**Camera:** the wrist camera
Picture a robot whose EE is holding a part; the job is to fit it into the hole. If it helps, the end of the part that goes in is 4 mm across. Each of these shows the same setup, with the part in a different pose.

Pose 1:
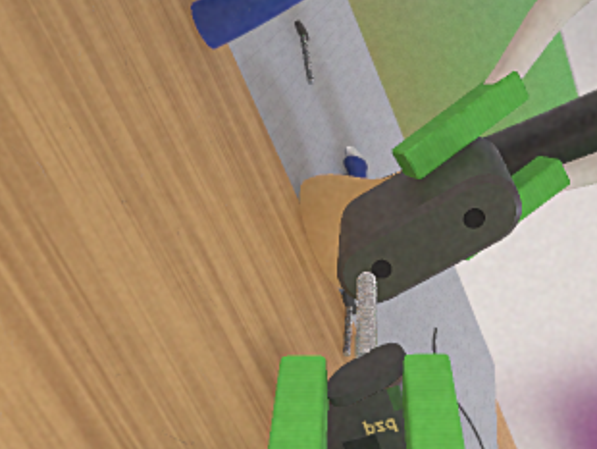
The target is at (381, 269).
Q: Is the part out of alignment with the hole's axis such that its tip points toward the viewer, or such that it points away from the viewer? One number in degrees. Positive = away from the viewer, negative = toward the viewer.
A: +2

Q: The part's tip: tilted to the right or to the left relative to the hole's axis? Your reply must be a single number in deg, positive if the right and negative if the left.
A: 0

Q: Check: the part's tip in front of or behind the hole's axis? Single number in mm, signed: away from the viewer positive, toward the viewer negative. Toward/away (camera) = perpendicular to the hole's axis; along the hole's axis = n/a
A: -2.0

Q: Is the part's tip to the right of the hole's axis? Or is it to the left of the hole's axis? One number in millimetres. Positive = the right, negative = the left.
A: -3.3
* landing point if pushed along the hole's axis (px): (366, 261)

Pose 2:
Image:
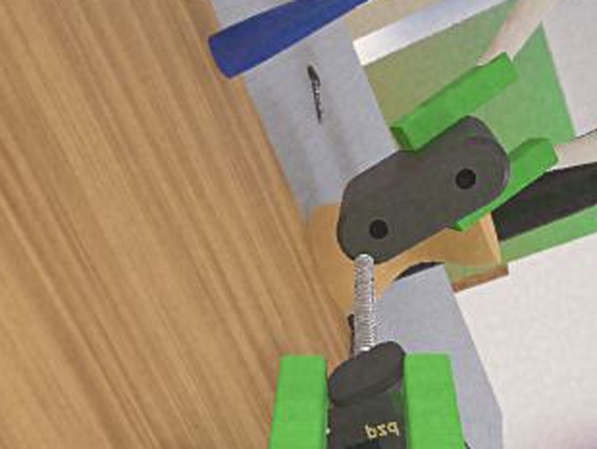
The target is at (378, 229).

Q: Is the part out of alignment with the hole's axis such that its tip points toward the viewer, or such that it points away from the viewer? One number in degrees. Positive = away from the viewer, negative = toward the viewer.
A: -9

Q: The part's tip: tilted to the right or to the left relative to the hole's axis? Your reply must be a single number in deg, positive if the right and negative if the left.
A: -2

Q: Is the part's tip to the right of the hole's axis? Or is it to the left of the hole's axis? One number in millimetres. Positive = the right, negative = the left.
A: -2.9
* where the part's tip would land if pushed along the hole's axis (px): (366, 229)

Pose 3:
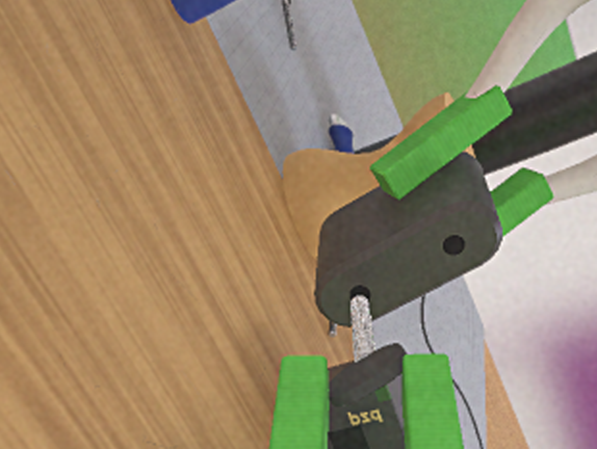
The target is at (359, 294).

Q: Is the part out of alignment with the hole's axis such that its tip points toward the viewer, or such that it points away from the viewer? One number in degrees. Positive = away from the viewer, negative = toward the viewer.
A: +14

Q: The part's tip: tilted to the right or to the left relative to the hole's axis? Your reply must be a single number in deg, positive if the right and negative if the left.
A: -2

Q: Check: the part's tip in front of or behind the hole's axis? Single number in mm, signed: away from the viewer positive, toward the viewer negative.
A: -0.1

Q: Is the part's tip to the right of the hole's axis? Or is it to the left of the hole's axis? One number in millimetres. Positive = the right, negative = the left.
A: -0.1
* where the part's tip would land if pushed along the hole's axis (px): (359, 294)

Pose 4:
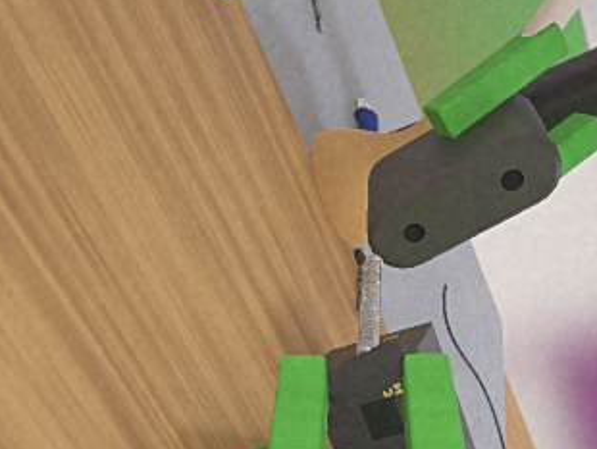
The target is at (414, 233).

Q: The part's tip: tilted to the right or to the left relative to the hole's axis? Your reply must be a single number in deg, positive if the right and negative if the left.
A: +2

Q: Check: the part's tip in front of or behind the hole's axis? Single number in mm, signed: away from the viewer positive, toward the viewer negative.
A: +1.9

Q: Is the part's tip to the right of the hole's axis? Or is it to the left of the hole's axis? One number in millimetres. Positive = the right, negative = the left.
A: -8.9
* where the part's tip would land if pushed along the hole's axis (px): (373, 243)
